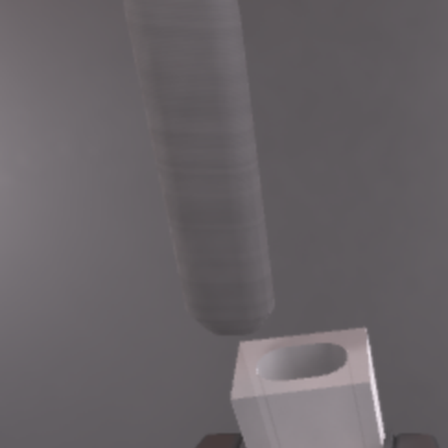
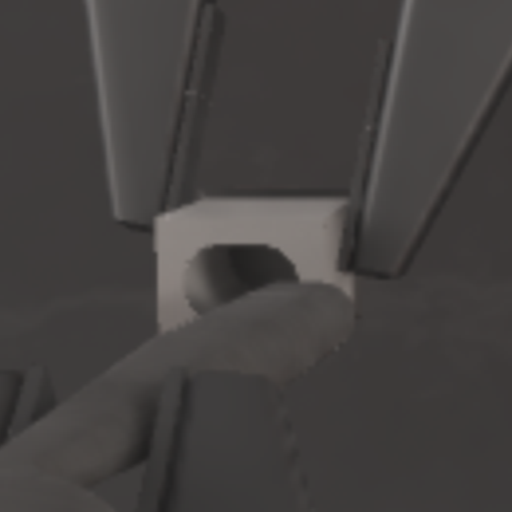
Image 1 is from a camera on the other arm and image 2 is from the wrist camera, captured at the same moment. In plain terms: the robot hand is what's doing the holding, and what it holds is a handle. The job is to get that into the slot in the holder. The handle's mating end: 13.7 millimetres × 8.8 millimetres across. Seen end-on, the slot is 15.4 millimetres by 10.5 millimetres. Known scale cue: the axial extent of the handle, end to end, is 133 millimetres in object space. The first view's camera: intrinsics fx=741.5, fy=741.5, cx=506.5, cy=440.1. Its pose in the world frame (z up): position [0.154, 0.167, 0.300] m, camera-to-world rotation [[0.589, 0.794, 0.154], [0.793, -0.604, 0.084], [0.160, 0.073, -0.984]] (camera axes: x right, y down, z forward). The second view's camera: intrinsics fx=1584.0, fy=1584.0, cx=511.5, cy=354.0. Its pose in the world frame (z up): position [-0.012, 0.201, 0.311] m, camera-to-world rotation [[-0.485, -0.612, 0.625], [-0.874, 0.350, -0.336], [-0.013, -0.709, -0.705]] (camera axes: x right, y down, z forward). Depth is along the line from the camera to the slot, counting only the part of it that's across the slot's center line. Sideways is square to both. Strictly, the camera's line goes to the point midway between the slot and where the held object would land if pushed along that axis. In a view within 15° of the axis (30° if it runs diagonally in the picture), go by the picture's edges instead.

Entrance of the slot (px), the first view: [302, 361]
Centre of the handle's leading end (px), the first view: [234, 327]
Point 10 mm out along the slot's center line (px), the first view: [290, 309]
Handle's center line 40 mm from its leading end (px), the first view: [191, 63]
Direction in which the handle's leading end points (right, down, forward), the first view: [-0.09, 0.77, 0.63]
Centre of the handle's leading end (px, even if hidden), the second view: [309, 311]
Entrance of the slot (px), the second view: [240, 283]
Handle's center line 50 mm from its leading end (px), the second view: [188, 382]
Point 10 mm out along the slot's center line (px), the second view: [227, 293]
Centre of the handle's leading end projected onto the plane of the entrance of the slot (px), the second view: [315, 305]
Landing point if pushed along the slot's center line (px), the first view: [244, 359]
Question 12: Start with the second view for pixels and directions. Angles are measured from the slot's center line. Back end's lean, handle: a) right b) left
b
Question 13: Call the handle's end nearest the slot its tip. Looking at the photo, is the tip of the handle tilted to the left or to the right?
To the right.
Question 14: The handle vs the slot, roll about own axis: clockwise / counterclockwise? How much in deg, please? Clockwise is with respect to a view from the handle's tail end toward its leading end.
0°
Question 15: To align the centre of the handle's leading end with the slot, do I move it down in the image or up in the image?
Up
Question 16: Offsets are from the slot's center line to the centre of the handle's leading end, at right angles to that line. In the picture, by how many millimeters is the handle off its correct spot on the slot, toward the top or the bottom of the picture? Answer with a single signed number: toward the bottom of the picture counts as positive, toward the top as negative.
+3 mm
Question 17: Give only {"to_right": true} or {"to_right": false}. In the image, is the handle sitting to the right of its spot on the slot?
{"to_right": true}
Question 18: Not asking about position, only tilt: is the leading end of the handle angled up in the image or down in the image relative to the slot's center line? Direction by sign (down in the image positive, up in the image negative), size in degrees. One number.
0
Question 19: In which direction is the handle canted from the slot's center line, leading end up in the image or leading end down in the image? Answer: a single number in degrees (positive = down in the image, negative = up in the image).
0
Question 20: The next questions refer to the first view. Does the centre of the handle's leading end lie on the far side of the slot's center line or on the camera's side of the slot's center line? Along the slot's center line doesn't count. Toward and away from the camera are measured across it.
Far side
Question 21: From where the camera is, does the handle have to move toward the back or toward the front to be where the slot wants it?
front
